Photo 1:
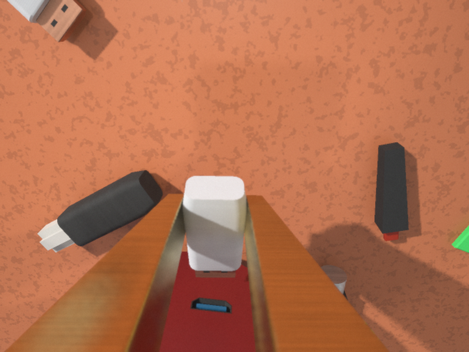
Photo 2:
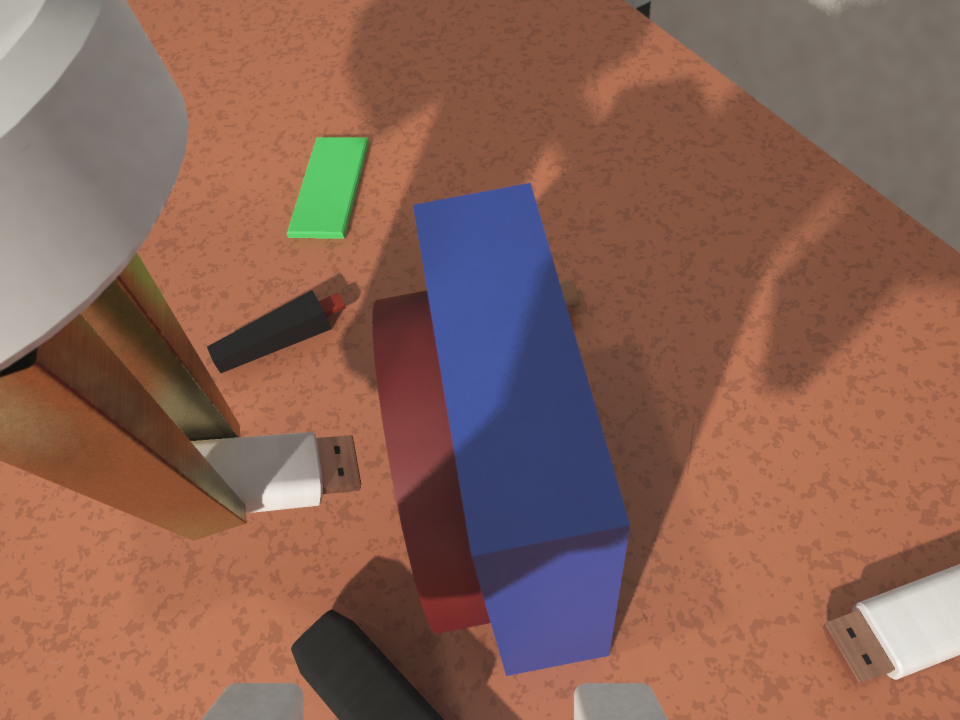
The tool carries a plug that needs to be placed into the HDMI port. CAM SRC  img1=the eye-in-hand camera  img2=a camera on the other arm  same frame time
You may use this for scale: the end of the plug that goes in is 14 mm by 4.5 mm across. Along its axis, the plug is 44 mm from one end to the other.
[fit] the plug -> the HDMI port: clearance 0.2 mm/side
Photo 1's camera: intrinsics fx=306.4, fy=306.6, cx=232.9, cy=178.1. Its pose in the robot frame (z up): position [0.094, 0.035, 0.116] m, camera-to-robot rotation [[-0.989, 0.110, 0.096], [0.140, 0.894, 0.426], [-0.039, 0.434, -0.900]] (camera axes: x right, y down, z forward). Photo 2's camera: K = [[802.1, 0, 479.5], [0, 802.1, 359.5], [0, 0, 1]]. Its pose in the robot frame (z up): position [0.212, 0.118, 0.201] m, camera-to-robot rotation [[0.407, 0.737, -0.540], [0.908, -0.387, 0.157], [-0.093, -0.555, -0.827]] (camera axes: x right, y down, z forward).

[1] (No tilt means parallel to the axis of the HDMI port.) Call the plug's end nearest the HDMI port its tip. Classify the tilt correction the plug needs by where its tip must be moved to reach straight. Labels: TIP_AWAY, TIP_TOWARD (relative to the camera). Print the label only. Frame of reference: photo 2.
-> TIP_TOWARD
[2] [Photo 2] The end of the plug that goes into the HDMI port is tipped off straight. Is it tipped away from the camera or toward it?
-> away
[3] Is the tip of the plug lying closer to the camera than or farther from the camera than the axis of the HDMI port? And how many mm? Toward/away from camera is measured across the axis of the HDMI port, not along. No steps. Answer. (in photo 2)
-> 2.4 mm farther
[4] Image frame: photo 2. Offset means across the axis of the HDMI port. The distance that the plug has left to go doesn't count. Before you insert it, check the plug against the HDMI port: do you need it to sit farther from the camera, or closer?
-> Closer
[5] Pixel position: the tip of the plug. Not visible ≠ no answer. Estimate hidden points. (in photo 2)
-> [356, 464]
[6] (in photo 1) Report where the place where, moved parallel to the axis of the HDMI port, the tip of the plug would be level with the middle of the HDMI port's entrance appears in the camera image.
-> [212, 299]
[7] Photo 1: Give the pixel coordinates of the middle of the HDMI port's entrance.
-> [211, 305]
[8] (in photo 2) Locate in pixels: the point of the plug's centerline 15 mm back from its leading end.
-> [292, 470]
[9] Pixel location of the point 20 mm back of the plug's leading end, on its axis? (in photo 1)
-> [215, 240]
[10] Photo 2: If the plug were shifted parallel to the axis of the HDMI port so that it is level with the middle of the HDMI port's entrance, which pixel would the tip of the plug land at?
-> [412, 453]
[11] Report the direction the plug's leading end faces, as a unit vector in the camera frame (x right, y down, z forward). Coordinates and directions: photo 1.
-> [-0.03, 0.71, 0.70]
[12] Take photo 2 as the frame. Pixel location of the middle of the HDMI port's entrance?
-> [410, 448]
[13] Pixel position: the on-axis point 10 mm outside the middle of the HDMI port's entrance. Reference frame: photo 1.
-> [213, 285]
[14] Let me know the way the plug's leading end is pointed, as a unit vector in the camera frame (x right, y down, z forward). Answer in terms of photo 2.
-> [0.95, -0.05, 0.31]
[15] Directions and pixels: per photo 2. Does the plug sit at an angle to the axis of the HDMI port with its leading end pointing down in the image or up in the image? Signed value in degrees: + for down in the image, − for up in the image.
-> 5.7
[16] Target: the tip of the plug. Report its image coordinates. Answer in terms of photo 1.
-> [215, 272]
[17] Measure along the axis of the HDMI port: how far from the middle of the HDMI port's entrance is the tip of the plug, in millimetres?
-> 13.6 mm
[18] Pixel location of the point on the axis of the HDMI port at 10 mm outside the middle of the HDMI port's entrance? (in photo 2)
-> [369, 456]
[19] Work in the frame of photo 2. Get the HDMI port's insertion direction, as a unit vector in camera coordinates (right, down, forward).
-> [0.98, -0.19, 0.02]
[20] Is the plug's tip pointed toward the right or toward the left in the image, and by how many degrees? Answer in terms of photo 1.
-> Toward the right, 3.7°
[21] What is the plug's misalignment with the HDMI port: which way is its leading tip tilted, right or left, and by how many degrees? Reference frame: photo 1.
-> Right, 3.7 degrees
